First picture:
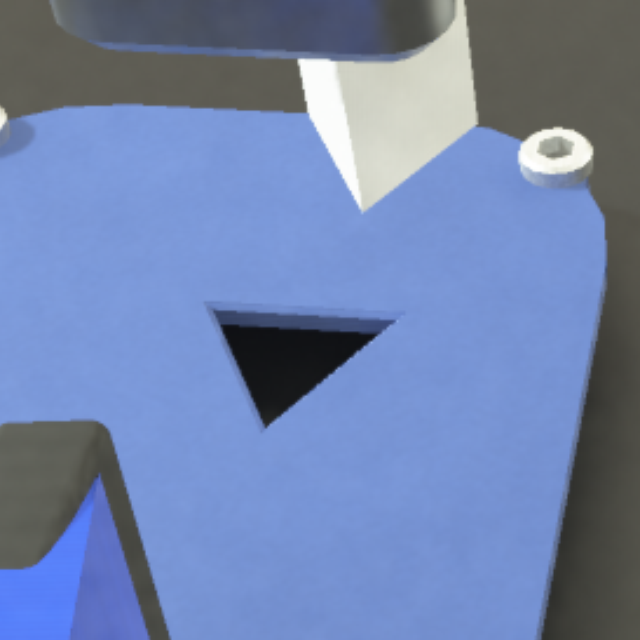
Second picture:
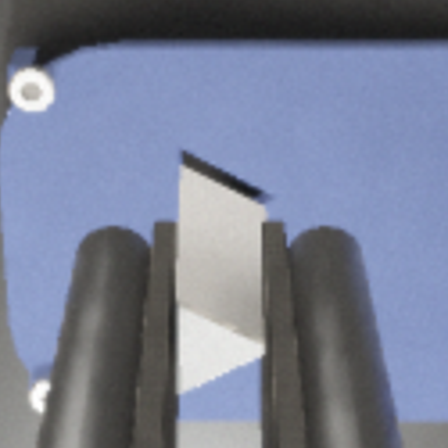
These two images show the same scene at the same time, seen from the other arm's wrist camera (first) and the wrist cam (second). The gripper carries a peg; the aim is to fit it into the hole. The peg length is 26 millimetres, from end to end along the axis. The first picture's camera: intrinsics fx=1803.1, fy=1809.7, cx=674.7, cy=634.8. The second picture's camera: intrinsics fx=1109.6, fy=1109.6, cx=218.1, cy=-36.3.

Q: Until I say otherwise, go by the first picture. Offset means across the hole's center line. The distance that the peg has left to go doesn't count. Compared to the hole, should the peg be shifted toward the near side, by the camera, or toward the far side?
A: Toward the far side, 3 mm.

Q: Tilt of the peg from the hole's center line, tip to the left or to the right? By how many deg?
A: Right, 0.1°
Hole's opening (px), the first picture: [290, 346]
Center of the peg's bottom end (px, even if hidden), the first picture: [384, 154]
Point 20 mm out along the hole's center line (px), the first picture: [237, 115]
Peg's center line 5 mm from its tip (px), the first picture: [373, 89]
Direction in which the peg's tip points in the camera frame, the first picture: [0.01, 0.63, 0.78]
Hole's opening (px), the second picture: [211, 196]
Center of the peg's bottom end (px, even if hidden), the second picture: [209, 205]
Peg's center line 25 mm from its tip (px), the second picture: [209, 343]
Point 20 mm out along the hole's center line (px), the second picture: [211, 285]
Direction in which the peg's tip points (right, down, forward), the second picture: [-0.01, -0.33, 0.94]
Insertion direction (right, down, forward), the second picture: [0.00, -0.33, 0.94]
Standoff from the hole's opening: 17 mm
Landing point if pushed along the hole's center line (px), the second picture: [210, 135]
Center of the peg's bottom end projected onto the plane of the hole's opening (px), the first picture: [415, 352]
